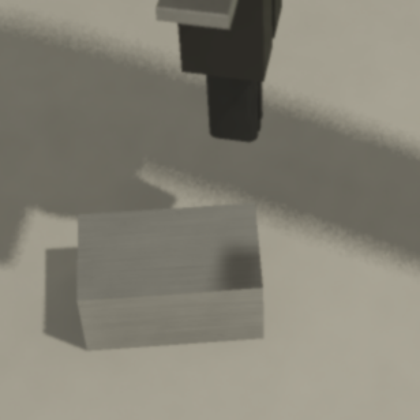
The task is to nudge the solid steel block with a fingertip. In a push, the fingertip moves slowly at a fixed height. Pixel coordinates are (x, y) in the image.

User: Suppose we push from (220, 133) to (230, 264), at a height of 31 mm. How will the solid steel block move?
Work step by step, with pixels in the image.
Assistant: In the image, it goes mostly down.
The center of mass is at (171, 276). Projected to the push's height, it's at (169, 259).
The push's line passes right of the center of mass.
Pushing down, right of the center of mass, turns it clockwise.
Answer: It slides, and turns clockwise by about 40° (seen from above).
